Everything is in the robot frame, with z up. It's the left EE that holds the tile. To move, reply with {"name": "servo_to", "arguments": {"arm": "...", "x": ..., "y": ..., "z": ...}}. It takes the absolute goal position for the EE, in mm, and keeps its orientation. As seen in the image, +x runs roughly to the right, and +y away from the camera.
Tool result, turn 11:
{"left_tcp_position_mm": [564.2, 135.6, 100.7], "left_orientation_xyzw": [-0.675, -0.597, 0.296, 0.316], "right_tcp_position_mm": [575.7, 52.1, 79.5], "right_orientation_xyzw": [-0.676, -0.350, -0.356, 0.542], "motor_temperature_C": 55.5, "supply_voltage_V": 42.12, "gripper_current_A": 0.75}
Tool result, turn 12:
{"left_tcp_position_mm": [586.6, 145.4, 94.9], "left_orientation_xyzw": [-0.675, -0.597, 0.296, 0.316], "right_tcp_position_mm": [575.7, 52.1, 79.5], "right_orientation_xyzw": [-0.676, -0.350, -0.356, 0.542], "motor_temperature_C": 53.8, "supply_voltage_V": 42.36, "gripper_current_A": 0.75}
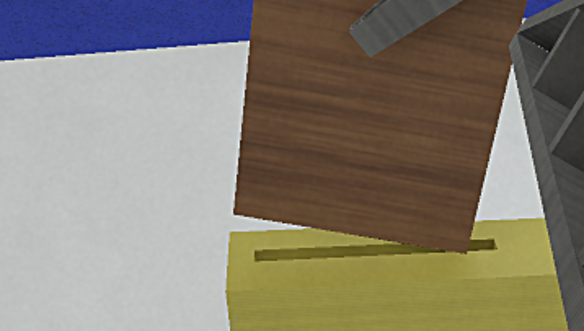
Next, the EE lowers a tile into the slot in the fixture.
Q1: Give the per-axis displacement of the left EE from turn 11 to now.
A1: [22.4, 9.8, -5.8]

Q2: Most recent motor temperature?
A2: 53.8 C
